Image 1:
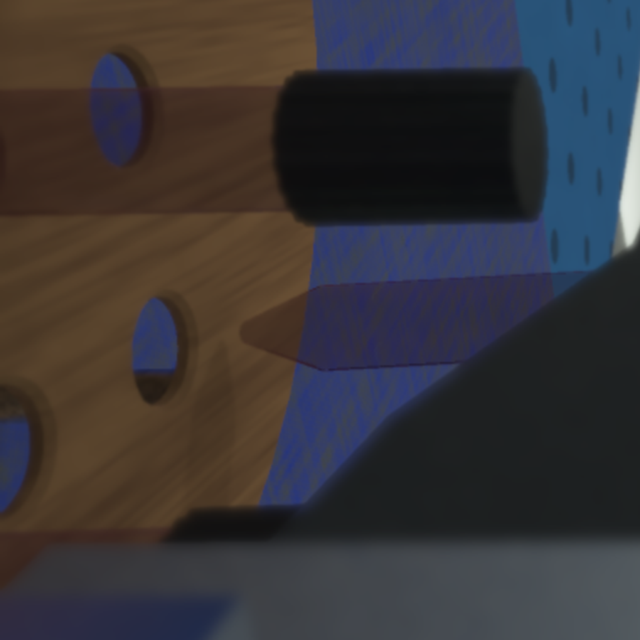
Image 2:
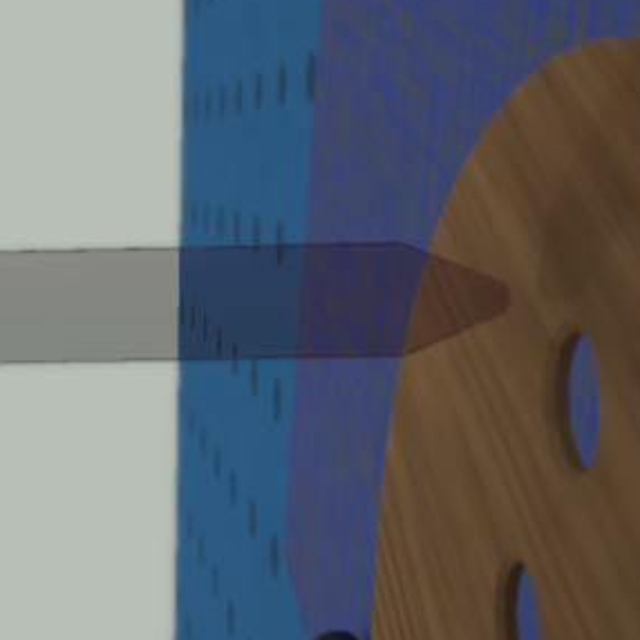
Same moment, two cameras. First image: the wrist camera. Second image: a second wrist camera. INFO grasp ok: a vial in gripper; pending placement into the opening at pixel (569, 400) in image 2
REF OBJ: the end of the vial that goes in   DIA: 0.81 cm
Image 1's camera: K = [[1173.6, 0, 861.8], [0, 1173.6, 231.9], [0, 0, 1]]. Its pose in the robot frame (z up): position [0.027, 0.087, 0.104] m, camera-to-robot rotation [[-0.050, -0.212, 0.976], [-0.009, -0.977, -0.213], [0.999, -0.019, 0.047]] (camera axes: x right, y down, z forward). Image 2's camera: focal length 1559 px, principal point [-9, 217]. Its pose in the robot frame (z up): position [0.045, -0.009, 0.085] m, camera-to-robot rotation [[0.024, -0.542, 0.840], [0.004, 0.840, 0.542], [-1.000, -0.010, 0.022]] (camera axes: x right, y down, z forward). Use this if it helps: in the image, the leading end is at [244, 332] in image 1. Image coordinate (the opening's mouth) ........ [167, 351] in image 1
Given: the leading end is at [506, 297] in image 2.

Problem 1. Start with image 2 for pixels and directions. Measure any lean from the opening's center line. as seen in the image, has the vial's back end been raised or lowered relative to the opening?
it's been lowered.
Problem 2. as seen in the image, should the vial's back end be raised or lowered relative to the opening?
it should be raised.
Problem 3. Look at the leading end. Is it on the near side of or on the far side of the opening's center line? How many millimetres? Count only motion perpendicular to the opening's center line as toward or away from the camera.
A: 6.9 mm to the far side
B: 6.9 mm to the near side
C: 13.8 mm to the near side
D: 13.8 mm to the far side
A
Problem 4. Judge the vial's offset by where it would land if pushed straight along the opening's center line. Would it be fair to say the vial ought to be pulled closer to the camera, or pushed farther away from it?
pulled
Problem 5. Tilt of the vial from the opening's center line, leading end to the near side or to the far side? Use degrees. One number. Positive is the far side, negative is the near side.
-1
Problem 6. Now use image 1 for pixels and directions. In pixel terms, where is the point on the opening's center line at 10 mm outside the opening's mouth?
[286, 348]
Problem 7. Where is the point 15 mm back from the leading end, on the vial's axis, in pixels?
[406, 323]
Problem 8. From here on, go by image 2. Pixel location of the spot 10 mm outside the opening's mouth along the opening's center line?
[416, 399]
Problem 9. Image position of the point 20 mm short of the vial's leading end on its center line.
[220, 302]
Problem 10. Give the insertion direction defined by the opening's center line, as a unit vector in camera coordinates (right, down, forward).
[1.00, 0.01, -0.02]
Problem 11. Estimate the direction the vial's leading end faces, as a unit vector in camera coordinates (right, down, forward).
[1.00, -0.02, -0.04]
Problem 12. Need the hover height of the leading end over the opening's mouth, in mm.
1.9
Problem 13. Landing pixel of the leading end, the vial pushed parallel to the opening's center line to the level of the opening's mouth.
[533, 297]
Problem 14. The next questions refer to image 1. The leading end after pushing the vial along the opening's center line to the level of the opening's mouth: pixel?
[223, 333]
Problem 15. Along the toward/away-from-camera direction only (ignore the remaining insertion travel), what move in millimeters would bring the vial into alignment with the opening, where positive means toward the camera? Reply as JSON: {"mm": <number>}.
{"mm": 9.7}
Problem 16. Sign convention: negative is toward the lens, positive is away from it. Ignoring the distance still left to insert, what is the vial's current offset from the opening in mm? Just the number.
9.7
